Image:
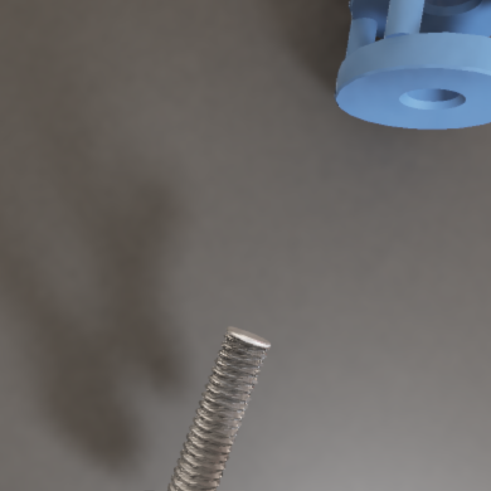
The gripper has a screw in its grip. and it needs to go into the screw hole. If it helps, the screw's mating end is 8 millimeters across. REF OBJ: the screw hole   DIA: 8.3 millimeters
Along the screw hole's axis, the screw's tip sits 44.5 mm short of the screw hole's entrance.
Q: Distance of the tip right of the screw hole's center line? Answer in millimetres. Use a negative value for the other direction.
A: -23.1
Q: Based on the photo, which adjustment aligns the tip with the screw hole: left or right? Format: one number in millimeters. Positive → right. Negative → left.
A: 23.1
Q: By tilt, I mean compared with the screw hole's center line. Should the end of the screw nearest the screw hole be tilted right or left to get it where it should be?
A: left
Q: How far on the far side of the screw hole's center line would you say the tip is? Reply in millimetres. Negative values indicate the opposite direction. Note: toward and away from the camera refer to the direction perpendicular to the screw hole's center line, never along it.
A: -10.7
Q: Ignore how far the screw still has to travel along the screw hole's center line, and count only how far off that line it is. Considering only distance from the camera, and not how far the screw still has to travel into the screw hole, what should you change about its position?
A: Move it farther from the camera
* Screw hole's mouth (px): (431, 99)
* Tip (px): (249, 334)
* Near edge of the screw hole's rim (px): (436, 91)
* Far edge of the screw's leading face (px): (252, 333)
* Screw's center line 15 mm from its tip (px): (217, 419)
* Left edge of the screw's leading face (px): (227, 326)
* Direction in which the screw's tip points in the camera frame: [0.34, -0.94, -0.02]
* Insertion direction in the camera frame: [0.16, -0.99, -0.01]
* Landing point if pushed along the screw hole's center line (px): (292, 67)
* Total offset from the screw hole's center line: 25.5 mm
